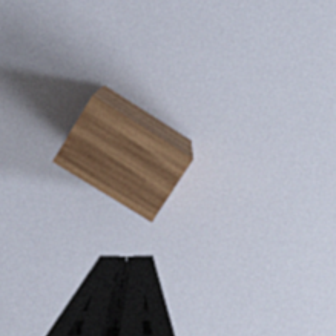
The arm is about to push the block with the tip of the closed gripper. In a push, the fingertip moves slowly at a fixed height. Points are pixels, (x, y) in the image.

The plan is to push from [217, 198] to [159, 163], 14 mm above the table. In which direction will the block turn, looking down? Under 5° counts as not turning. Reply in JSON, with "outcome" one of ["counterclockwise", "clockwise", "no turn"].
{"outcome": "no turn"}
